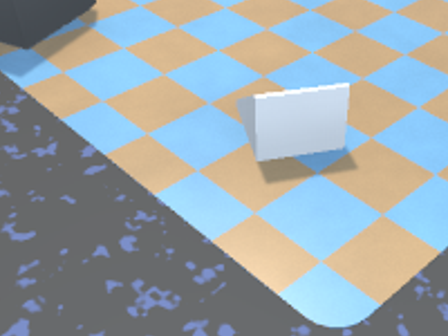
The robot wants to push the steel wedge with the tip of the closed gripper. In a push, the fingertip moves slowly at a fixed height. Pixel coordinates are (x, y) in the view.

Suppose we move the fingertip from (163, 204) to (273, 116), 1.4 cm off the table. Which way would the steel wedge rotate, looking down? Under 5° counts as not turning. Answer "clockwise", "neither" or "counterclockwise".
neither
